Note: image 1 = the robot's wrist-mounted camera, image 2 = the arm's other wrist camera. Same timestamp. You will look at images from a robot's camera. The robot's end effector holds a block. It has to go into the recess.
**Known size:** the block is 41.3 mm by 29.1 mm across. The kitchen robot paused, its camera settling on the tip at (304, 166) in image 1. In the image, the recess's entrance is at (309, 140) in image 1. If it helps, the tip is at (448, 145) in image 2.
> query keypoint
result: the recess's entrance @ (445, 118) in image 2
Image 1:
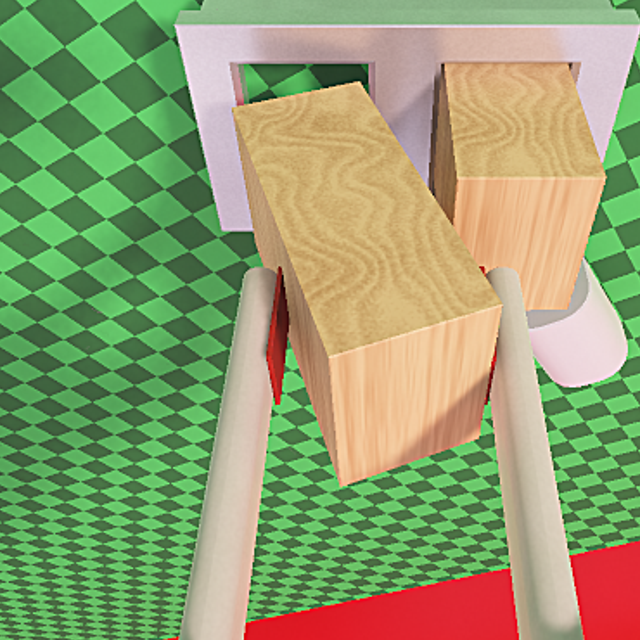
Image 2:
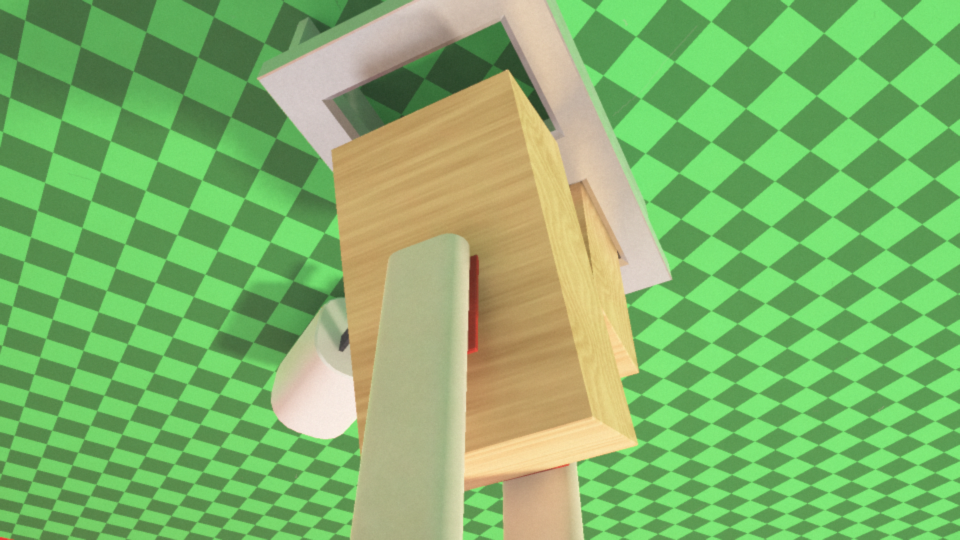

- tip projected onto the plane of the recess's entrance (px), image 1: (307, 136)
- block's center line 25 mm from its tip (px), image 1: (335, 235)
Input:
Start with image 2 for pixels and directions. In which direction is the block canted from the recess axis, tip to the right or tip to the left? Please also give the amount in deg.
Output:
left, 11.6°
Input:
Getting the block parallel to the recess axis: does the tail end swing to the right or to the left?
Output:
left
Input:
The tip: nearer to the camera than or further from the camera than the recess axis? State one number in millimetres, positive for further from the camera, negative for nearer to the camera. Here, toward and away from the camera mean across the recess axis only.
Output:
-1
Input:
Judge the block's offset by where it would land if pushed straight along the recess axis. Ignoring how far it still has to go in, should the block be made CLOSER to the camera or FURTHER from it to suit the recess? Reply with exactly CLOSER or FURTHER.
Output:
FURTHER
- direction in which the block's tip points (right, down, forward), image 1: [-0.35, -0.65, 0.67]
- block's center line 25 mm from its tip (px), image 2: (466, 243)
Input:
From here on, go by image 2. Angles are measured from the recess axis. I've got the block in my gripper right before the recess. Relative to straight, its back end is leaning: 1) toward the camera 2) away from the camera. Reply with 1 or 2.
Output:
2
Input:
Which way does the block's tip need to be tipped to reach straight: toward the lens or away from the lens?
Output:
Away from the lens, by 17.0°.
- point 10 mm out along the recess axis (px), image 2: (444, 144)
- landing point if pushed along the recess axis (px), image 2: (450, 115)
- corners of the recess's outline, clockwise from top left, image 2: (331, 102), (500, 24), (556, 133), (401, 196)
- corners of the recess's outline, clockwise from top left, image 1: (236, 67), (368, 67), (370, 202), (259, 202)
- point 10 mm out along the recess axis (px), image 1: (306, 166)
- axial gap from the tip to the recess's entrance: 12 mm
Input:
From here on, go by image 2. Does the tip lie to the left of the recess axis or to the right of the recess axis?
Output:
right
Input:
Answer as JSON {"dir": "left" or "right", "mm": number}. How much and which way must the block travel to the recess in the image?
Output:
{"dir": "left", "mm": 1}
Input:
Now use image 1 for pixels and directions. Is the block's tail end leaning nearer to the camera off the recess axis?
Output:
yes
